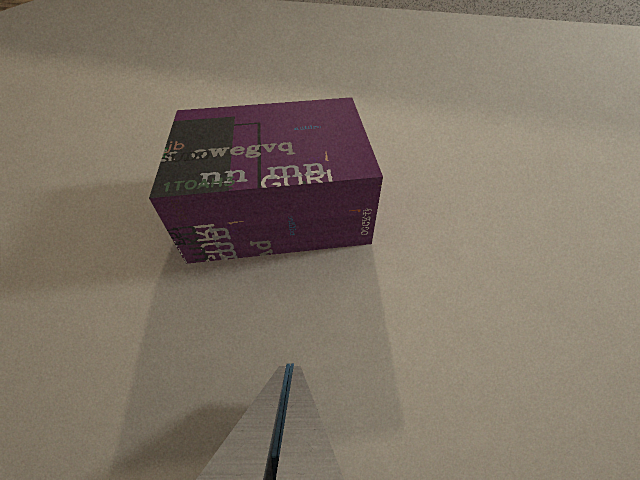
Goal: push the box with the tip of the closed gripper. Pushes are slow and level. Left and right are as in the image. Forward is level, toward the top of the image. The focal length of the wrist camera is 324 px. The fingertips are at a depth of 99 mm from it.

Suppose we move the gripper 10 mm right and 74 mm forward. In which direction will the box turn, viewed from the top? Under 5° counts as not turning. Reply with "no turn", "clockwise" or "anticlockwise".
anticlockwise

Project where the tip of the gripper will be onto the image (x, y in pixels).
(322, 213)

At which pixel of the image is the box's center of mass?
(273, 176)

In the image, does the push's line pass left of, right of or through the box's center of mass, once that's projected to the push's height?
Right of it
